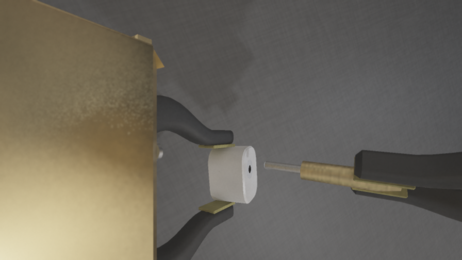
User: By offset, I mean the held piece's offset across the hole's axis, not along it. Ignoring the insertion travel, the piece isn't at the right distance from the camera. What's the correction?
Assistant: Move it farther from the camera.
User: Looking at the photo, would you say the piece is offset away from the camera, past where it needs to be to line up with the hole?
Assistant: No
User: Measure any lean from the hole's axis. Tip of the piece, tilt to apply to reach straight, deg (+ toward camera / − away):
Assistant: 7°
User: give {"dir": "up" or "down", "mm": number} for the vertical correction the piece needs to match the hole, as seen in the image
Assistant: {"dir": "down", "mm": 2.5}
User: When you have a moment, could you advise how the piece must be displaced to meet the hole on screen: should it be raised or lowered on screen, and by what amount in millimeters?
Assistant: Lowered, 2.5 mm
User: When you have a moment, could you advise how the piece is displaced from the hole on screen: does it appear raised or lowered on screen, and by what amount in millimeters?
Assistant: Raised, 2.5 mm
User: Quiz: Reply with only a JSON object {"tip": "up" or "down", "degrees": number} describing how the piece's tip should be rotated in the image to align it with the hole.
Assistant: {"tip": "down", "degrees": 6}
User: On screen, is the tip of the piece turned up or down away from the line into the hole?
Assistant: up
